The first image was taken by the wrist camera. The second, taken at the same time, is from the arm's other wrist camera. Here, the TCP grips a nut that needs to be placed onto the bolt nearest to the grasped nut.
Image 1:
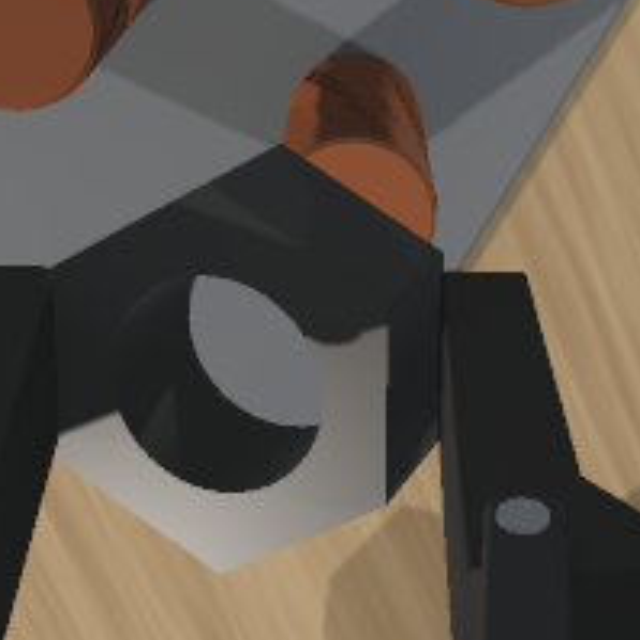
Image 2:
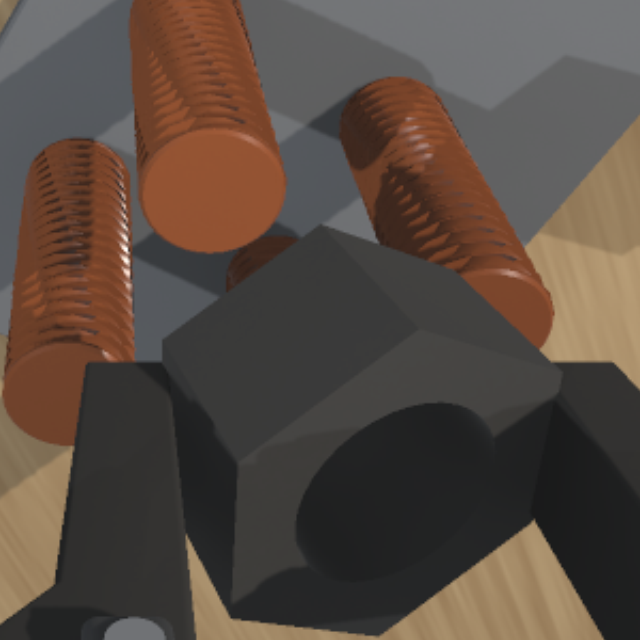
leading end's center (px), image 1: (285, 328)
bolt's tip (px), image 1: (354, 218)
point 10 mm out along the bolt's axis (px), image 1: (354, 237)
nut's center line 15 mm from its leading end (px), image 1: (234, 369)
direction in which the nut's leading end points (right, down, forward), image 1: [0.31, -0.30, 0.90]
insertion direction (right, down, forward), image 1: [-0.02, -0.31, 0.95]
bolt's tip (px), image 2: (212, 194)
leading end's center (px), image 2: (307, 375)
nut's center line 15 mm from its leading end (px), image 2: (371, 460)
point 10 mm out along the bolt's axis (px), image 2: (217, 230)
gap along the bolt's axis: 44.1 mm
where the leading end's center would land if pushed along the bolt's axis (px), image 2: (263, 185)
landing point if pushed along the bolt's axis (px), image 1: (297, 229)

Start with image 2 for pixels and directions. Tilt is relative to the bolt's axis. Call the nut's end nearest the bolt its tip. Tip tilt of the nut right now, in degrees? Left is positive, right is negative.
+19°

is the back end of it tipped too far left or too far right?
right

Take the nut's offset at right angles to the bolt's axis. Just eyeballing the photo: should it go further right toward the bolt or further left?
It should go further left.

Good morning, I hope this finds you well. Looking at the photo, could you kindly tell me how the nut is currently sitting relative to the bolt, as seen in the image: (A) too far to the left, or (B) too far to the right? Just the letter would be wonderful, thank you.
B

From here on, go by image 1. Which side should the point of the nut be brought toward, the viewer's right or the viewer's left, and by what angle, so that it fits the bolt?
The viewer's left, 19°

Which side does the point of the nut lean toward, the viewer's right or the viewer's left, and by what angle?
The viewer's right, 19°
